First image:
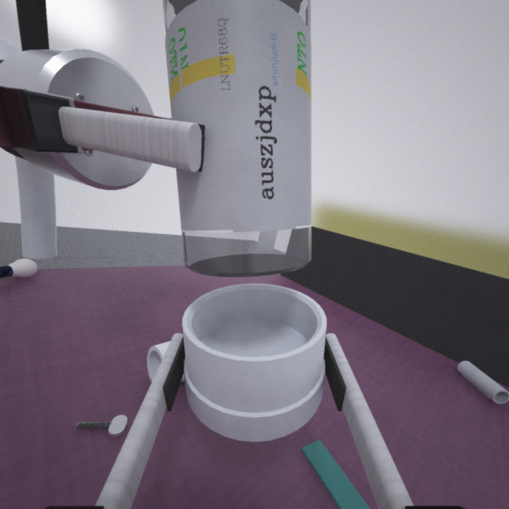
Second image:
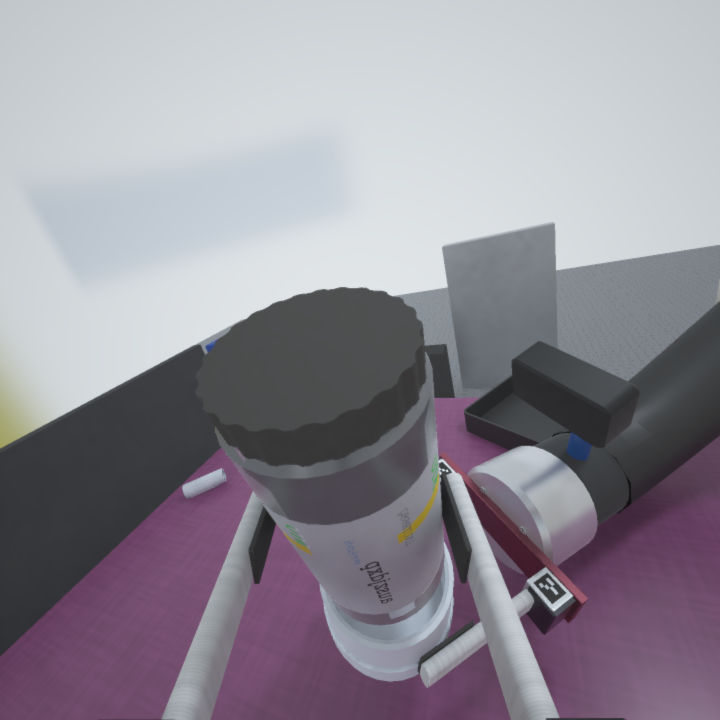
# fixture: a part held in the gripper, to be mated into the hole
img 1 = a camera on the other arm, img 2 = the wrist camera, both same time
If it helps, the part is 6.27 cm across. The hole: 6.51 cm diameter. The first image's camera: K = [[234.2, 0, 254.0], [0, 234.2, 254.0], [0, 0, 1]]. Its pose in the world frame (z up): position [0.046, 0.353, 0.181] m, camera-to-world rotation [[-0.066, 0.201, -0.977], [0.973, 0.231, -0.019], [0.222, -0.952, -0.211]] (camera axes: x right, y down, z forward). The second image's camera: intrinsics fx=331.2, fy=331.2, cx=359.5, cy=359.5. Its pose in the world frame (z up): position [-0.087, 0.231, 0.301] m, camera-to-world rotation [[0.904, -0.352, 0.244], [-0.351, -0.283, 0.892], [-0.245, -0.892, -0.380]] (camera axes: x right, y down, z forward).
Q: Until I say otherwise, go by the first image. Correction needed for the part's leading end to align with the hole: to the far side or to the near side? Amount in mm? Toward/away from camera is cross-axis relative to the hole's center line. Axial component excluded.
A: near side, 3 mm
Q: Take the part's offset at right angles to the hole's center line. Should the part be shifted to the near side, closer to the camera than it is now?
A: Yes
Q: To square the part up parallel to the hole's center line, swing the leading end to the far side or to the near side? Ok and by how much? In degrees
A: far side, 8°
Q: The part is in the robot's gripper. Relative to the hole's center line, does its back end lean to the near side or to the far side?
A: far side
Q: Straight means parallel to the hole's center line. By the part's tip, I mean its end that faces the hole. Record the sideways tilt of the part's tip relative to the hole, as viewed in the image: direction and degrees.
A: Right, 2°
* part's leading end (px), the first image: (248, 262)
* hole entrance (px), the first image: (254, 311)
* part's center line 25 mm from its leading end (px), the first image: (246, 213)
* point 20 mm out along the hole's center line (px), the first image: (254, 276)
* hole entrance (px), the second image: (384, 565)
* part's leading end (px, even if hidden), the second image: (380, 548)
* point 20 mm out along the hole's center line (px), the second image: (383, 546)
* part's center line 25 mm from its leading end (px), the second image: (372, 525)
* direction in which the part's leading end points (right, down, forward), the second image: [0.18, 0.77, 0.61]
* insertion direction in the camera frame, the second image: [0.09, 0.84, 0.54]
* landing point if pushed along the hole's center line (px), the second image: (382, 573)
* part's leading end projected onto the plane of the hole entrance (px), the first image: (248, 308)
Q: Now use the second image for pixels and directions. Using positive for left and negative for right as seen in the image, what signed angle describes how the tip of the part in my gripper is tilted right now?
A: -6°
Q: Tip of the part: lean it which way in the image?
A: Left
